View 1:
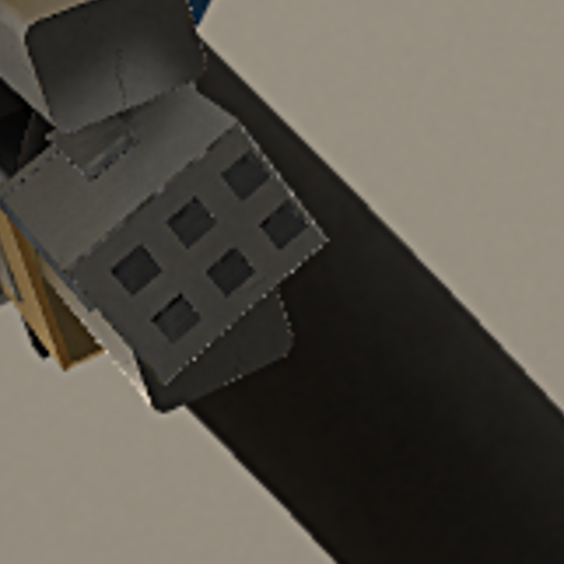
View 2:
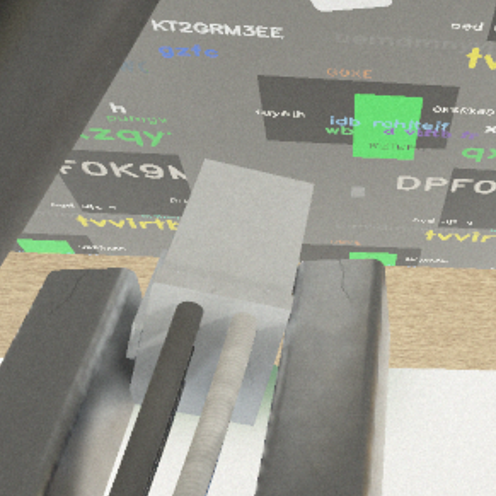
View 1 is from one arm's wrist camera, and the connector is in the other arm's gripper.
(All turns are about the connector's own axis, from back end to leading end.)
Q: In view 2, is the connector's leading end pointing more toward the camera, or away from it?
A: away
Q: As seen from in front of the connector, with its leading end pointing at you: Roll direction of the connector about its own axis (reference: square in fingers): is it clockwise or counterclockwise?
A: counterclockwise
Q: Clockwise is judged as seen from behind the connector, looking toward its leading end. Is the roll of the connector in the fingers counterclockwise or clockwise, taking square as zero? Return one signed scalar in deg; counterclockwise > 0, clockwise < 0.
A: -19
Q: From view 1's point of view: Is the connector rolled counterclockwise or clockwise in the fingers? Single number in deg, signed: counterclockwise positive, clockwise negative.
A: +19
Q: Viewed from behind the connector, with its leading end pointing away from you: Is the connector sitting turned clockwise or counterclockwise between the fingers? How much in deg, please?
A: 19° clockwise
